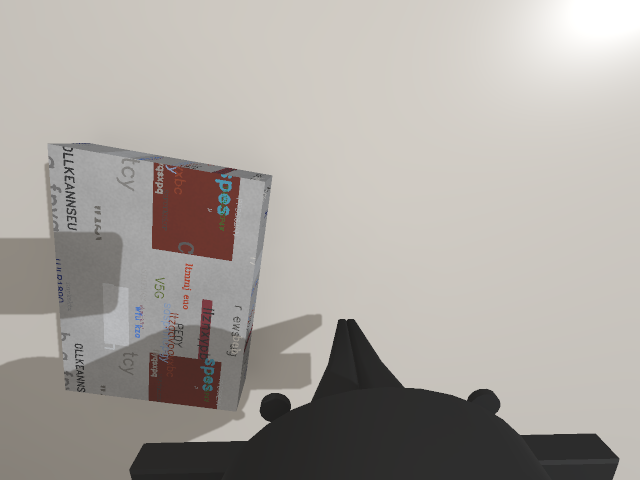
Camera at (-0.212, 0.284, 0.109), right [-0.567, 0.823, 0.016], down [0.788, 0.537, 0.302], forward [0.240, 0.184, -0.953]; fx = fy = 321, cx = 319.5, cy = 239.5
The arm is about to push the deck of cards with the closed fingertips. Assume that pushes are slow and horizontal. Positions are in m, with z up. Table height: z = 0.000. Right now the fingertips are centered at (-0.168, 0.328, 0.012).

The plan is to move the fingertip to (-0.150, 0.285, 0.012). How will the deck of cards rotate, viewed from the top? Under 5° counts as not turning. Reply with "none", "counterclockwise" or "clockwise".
none

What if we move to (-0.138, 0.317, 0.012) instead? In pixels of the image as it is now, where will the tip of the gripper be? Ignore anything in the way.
(272, 368)

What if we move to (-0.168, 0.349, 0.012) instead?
(392, 352)

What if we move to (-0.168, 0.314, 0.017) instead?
(312, 311)

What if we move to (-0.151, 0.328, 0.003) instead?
(318, 343)
